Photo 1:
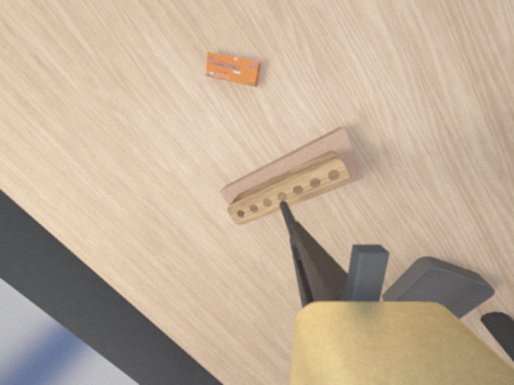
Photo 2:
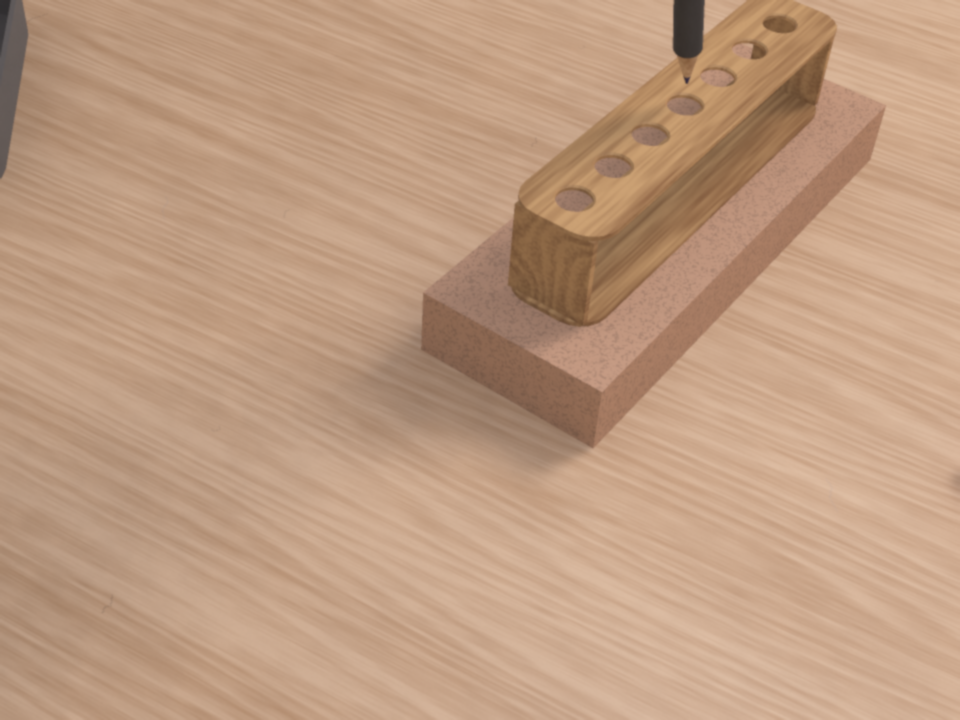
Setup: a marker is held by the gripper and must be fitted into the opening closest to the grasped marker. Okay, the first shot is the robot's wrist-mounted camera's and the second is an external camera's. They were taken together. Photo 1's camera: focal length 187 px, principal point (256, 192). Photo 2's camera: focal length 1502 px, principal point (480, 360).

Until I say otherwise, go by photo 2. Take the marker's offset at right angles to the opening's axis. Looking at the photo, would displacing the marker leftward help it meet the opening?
No
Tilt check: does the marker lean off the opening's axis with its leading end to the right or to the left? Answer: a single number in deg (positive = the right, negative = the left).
+6
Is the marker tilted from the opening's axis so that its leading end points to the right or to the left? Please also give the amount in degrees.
Right, 6°
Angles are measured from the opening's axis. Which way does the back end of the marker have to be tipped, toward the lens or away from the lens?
Away from the lens
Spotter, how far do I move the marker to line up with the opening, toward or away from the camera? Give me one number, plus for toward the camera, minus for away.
+1 mm
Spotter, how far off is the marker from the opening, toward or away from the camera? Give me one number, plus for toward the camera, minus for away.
-1 mm
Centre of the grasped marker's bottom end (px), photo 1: (281, 200)
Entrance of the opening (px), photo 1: (282, 196)
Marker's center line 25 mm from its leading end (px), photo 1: (283, 205)
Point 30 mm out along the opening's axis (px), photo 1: (279, 205)
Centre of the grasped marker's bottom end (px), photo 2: (686, 83)
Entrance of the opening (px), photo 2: (684, 103)
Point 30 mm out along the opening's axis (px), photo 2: (695, 42)
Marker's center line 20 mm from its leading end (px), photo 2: (687, 49)
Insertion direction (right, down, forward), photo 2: [-0.05, 0.71, 0.71]
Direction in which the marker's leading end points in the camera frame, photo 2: [0.10, 0.51, 0.85]
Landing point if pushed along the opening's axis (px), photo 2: (683, 102)
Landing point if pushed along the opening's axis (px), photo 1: (282, 197)
